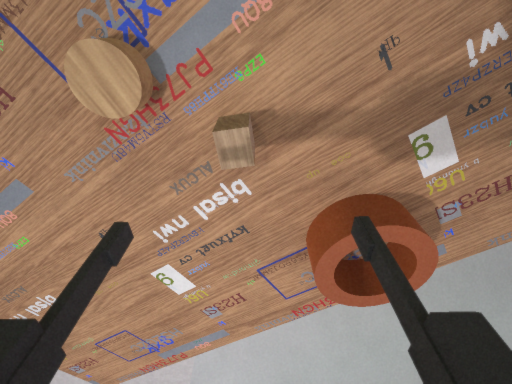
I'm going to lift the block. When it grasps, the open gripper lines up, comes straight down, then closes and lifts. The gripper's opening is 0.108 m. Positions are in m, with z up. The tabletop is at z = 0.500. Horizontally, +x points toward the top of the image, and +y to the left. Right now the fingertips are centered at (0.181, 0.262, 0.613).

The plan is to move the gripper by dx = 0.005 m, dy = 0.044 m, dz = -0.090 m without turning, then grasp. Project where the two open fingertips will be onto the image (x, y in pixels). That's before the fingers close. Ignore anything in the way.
(121, 148) and (259, 145)

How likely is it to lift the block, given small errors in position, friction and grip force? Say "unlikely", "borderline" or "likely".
likely

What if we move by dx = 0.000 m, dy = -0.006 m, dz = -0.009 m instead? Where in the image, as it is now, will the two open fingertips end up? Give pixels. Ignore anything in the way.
(151, 217) and (358, 212)

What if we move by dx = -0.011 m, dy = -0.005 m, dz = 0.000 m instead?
(147, 245) and (358, 241)

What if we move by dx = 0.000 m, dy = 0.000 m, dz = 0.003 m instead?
(129, 233) and (354, 228)

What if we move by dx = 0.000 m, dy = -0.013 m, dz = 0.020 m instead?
(143, 260) and (399, 255)

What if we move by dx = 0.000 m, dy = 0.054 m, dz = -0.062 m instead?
(92, 170) and (245, 166)

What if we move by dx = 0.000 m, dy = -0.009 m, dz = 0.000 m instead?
(150, 229) and (371, 224)

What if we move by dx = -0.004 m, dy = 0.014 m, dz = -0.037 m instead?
(135, 195) and (308, 191)

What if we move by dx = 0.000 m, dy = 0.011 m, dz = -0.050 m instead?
(146, 179) and (310, 175)
